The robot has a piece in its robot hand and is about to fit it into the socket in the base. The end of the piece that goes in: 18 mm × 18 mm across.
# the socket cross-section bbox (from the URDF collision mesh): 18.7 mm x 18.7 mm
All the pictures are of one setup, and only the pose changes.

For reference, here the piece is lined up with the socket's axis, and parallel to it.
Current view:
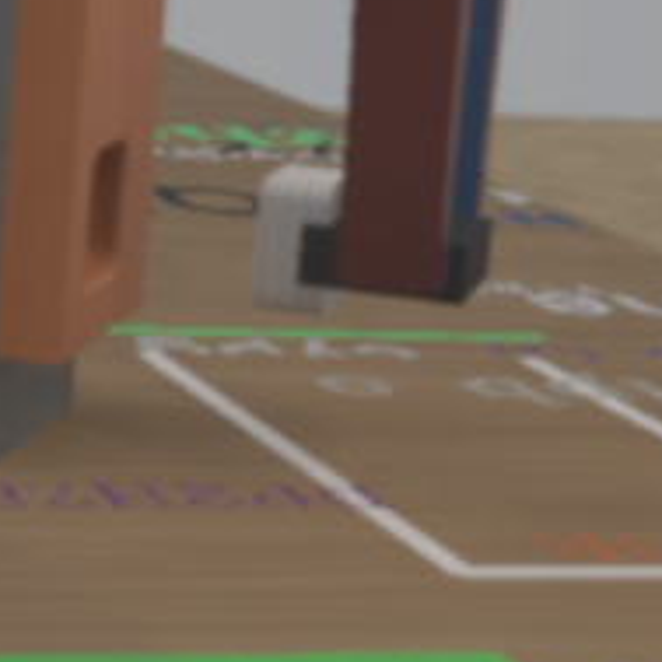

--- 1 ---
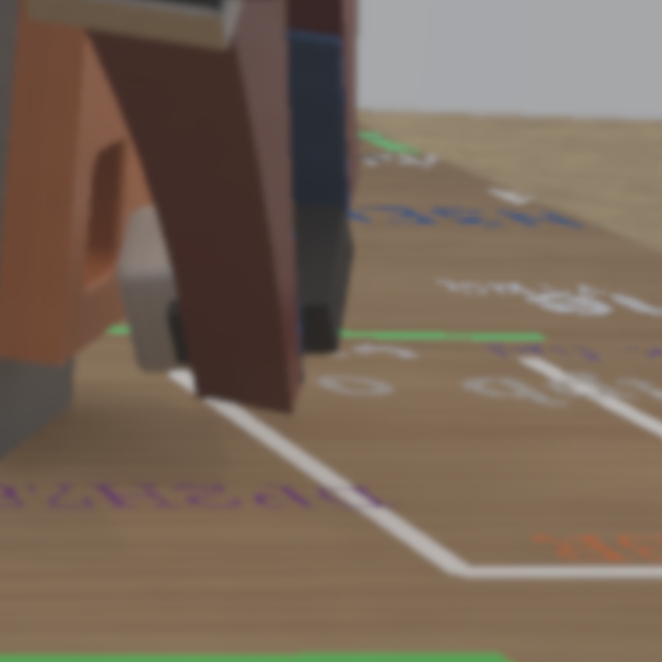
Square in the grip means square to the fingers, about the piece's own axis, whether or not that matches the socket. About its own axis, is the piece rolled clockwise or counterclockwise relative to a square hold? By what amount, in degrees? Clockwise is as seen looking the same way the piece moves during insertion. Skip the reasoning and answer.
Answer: clockwise, 18 degrees
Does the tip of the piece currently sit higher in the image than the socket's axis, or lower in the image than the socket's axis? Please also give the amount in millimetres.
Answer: lower, 9.9 mm
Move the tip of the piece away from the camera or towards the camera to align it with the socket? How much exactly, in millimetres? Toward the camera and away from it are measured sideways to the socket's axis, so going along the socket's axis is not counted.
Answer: away, 0.9 mm
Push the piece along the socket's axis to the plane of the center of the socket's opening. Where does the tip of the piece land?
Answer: [96, 285]

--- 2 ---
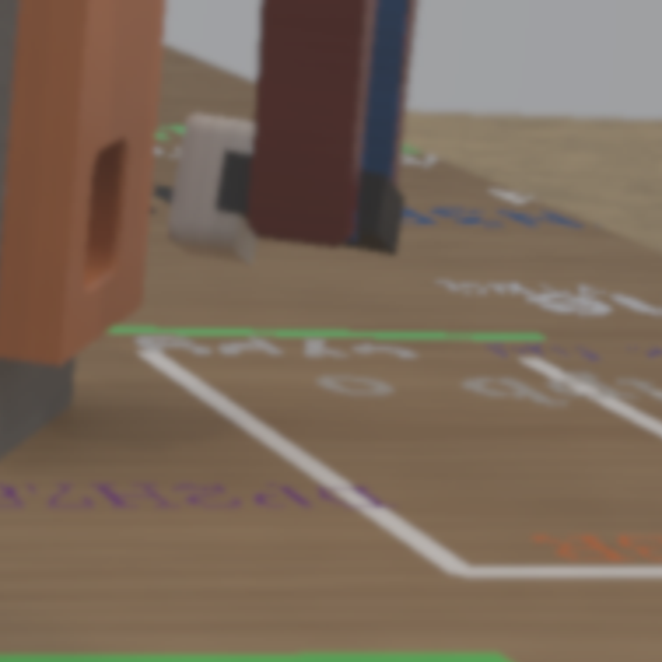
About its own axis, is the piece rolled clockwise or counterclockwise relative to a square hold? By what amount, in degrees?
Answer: clockwise, 16 degrees
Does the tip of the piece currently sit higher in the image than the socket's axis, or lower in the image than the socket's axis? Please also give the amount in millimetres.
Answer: higher, 5.6 mm
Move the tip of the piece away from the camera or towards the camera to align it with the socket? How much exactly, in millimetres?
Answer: towards, 0.3 mm
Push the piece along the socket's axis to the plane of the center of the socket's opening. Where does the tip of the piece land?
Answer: [111, 174]

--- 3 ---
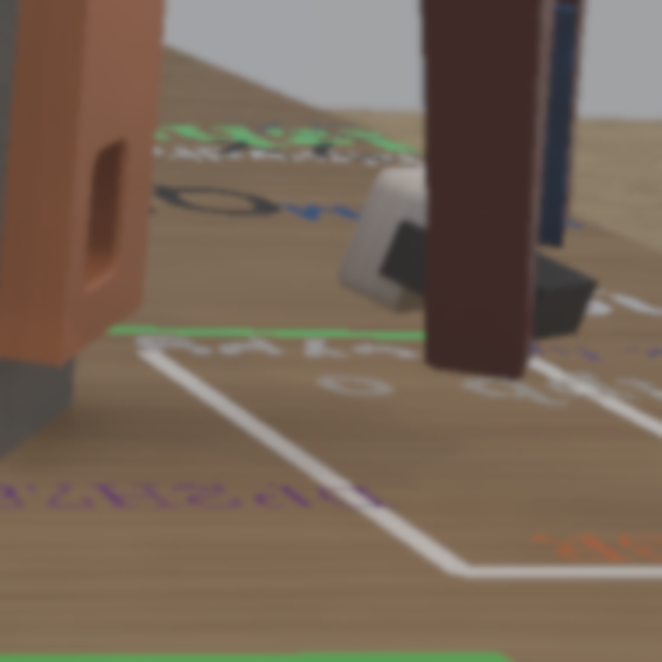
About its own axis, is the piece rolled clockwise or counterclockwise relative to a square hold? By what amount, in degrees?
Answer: clockwise, 26 degrees
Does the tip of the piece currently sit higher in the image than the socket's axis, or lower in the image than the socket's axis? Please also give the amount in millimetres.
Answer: higher, 3.4 mm
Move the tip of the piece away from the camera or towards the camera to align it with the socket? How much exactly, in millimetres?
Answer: towards, 15.1 mm
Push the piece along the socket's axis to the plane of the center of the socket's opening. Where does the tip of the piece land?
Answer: [133, 193]

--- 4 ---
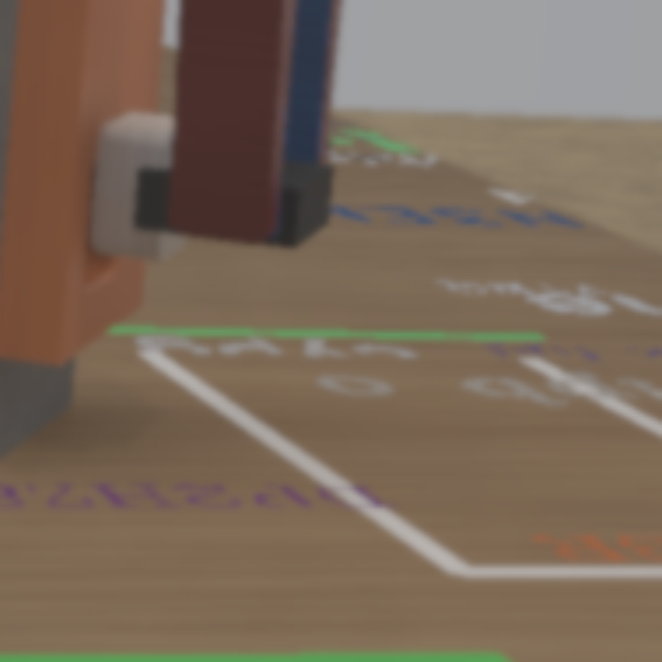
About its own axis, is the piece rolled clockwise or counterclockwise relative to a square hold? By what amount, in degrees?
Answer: clockwise, 2 degrees
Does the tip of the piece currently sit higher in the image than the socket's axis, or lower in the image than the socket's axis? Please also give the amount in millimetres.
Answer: higher, 4.6 mm
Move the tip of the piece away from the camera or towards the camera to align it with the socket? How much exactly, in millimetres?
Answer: away, 5.8 mm
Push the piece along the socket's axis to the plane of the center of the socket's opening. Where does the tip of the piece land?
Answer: [100, 180]

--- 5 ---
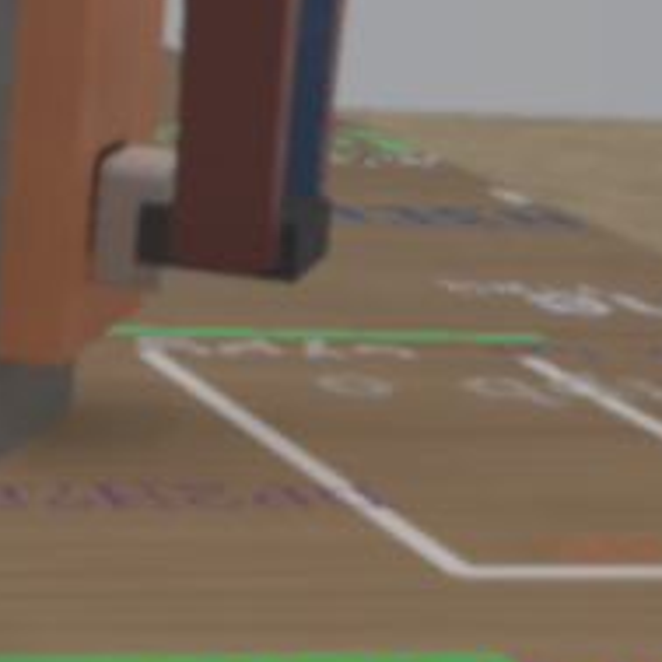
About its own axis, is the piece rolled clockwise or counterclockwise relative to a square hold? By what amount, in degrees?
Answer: 0 degrees
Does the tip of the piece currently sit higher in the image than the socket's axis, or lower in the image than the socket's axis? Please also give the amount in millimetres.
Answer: 0.0 mm
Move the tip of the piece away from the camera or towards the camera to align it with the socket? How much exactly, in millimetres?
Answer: towards, 0.2 mm
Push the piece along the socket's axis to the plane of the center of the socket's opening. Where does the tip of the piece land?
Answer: [106, 214]

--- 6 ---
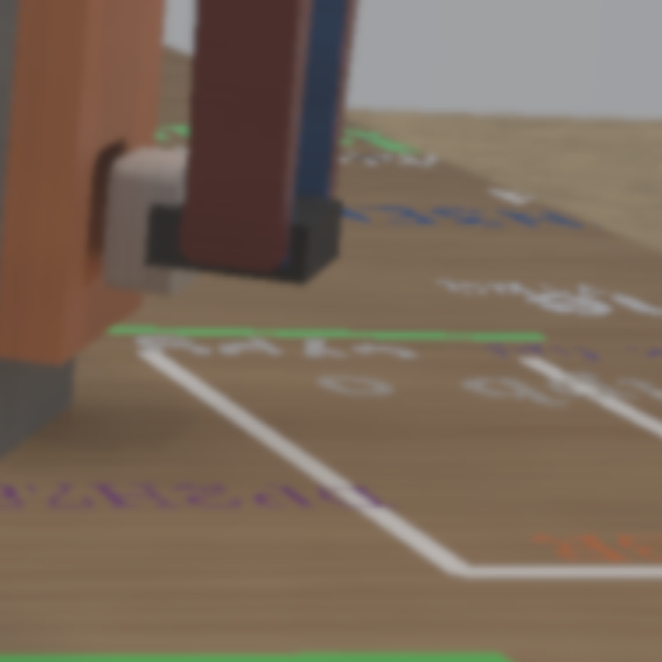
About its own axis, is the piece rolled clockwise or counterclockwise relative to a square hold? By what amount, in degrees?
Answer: counterclockwise, 2 degrees
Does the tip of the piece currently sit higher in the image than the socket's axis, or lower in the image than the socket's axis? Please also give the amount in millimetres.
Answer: 0.0 mm
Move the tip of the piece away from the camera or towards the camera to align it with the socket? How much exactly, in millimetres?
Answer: 0.0 mm
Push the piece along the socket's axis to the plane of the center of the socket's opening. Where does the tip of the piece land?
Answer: [106, 214]

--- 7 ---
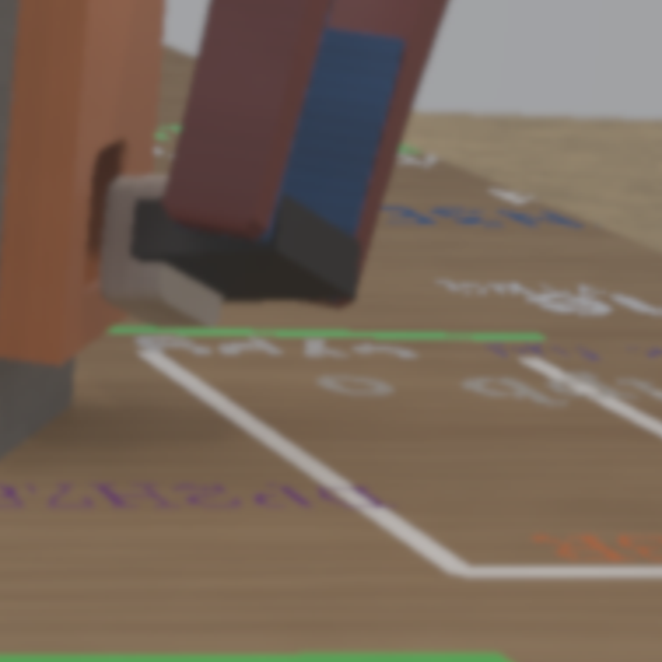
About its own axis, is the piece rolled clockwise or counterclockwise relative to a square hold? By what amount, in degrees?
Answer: counterclockwise, 1 degree
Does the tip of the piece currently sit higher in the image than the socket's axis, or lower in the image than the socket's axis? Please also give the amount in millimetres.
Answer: lower, 4.9 mm
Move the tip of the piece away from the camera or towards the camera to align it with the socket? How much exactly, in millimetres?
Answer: towards, 1.1 mm
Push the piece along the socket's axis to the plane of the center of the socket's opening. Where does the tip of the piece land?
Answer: [103, 249]
